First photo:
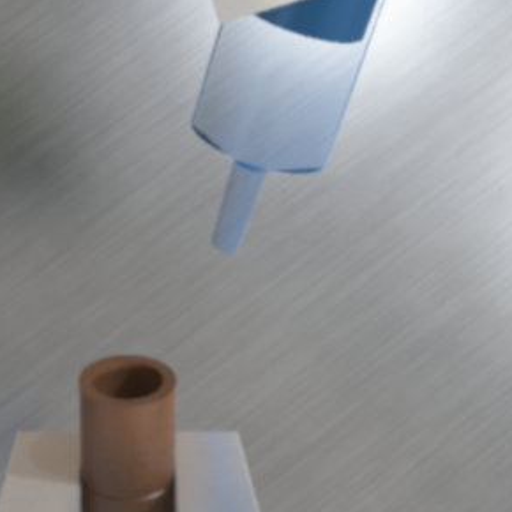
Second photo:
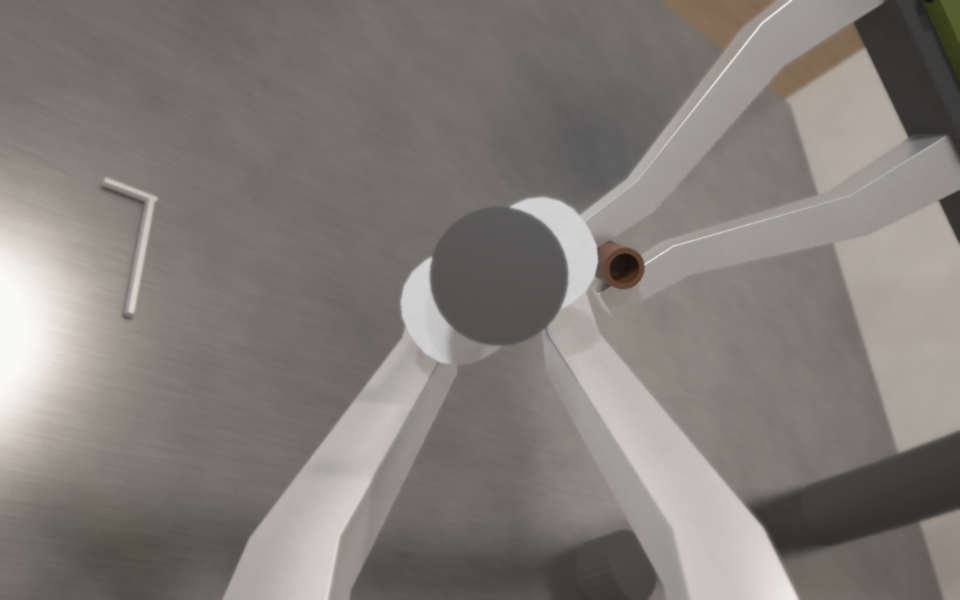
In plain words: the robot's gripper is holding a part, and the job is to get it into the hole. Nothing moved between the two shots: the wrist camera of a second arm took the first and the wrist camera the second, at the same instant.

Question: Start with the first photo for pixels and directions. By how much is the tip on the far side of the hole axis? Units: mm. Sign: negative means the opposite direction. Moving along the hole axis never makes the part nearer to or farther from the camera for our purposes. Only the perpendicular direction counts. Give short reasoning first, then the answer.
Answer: The first photo: tip at [223, 245], hole at [127, 379]
The second photo: tip at [499, 295], hole at [624, 268]
Let g be the gap along the axis, d the offset away from the first photo's camera, and s the offset to the right in the first photo
s ≈ 10.6 mm
In the first photo it looks 16.3 mm out along the axis: 0.85 g + 0.53 d - 0.02 s = 16.3
In the second photo it looks 18.5 mm across the axis (down is positive): 0.82 d - 0.57 s = 18.5
Solving: g = 0.8 mm, d = 29.9 mm
Answer: 29.9

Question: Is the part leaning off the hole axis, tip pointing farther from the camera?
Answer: No

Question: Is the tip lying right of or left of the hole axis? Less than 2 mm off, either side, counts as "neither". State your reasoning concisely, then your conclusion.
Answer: Tip at [223, 245], hole at [127, 379]
Gap along the axis ≈ 0.7 mm
Pushed straight in, it lands at [223, 250]
Its miss has a component of 92.7 px right
Scale that way ≈ 8.77 px/mm
Offset = 92.7 / 8.77 = 10.6 mm
Answer: Right
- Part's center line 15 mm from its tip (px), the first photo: [262, 131]
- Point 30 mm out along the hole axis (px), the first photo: [127, 109]
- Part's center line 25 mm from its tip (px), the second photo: [499, 291]
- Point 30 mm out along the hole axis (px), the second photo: [667, 288]
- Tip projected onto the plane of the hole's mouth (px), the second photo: [499, 295]
